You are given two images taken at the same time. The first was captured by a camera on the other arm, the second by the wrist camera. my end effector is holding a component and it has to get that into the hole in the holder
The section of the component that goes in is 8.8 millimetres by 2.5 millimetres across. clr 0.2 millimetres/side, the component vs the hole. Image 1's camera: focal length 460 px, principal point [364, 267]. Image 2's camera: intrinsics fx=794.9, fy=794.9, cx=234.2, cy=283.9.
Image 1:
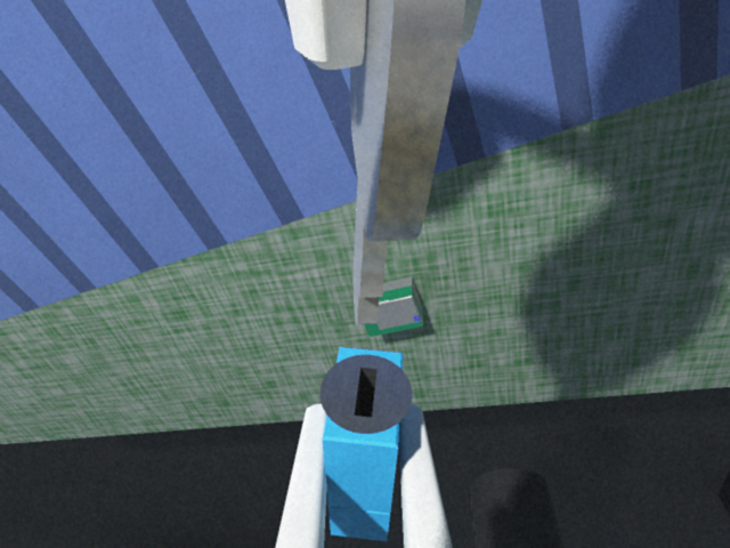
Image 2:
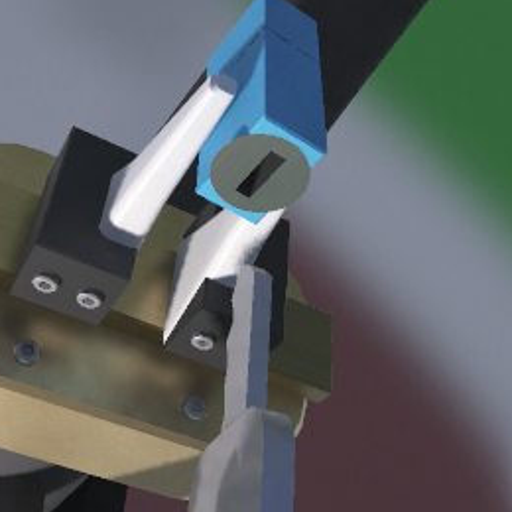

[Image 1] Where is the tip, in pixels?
[364, 316]
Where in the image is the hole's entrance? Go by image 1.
[366, 391]
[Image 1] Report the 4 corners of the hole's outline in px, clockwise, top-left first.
[360, 367], [377, 369], [372, 417], [353, 415]
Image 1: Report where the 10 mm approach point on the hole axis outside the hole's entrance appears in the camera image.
[367, 351]
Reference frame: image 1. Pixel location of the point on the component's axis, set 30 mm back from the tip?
[382, 106]
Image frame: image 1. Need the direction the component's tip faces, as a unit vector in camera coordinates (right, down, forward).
[-0.05, 0.65, 0.76]
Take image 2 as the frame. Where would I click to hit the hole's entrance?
[259, 175]
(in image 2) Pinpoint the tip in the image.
[250, 271]
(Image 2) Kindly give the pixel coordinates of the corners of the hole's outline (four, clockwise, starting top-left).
[270, 150], [286, 159], [249, 198], [234, 189]
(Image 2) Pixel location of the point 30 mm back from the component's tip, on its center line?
[235, 494]
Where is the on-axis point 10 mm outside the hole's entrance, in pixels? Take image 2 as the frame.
[259, 221]
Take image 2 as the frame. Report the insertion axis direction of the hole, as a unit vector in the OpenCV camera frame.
[0.03, -0.73, 0.68]
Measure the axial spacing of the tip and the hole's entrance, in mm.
18.9 mm
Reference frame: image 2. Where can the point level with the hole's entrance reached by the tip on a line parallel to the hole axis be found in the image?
[252, 179]
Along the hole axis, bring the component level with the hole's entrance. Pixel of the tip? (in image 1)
[362, 398]
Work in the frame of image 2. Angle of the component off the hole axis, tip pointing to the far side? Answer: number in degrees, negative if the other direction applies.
-9
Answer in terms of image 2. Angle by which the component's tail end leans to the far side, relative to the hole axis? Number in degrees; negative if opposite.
9
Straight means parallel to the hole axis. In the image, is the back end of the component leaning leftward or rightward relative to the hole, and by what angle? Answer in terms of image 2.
Leftward, 2°
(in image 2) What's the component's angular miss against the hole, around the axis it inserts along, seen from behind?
12 degrees counterclockwise
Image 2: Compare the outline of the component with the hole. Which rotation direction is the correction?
Clockwise
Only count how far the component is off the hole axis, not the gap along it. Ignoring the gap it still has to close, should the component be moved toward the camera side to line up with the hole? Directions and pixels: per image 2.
Yes
